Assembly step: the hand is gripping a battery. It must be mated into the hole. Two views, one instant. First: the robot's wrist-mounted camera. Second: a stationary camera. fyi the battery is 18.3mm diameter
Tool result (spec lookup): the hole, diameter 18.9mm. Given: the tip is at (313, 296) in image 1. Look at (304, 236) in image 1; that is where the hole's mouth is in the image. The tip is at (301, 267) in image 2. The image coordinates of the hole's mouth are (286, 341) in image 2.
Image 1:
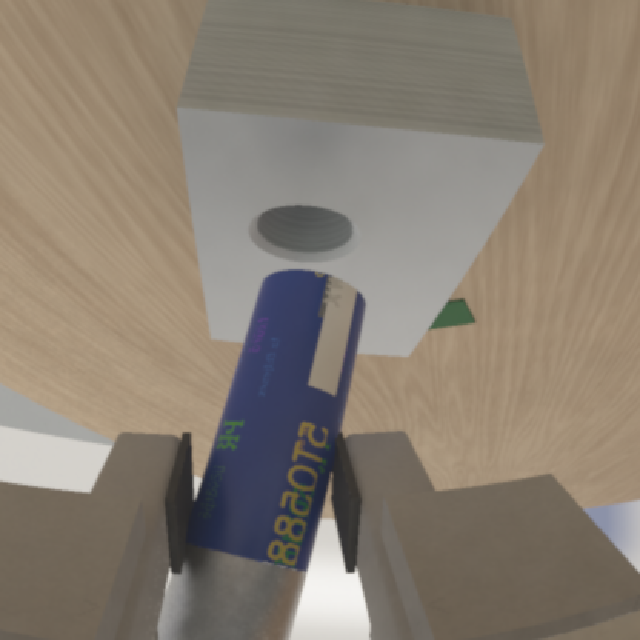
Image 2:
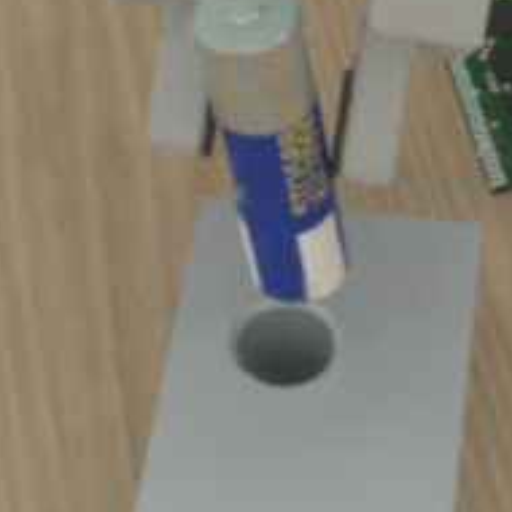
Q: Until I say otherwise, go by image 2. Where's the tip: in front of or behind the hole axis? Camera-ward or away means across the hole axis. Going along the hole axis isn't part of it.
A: behind
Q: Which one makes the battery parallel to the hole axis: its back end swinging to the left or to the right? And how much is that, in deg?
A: 7.7° right
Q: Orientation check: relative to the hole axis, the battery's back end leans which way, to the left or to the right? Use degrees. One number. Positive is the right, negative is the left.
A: -7.7
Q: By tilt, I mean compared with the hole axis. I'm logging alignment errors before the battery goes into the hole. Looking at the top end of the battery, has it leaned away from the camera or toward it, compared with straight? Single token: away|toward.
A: away
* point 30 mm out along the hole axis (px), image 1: (290, 385)
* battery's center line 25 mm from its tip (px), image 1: (278, 433)
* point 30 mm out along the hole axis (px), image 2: (283, 246)
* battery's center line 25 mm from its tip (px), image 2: (281, 177)
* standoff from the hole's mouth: 15.6 mm
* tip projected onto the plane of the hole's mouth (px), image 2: (302, 315)
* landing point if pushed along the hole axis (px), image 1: (319, 219)
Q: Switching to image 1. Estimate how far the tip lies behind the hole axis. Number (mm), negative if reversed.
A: -6.4
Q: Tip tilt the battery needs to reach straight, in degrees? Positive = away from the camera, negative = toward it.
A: -2.9°
